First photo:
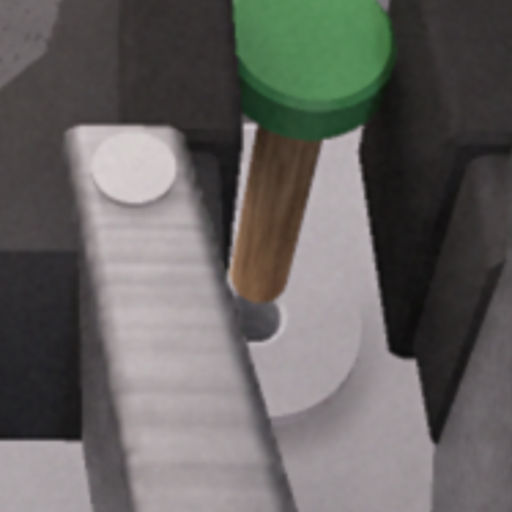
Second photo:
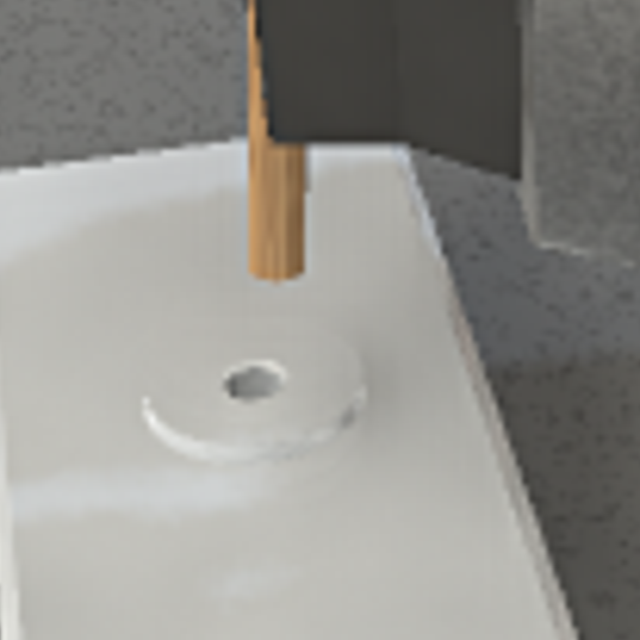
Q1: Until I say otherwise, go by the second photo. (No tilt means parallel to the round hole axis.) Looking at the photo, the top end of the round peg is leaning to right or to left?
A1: right

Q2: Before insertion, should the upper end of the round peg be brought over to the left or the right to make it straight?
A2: left

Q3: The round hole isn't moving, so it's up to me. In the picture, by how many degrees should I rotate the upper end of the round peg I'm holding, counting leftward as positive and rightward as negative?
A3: 5.7°

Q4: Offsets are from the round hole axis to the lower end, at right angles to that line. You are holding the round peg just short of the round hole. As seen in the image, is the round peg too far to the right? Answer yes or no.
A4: Yes

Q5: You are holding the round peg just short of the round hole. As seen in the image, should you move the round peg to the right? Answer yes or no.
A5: No

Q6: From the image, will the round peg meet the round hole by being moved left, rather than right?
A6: Yes
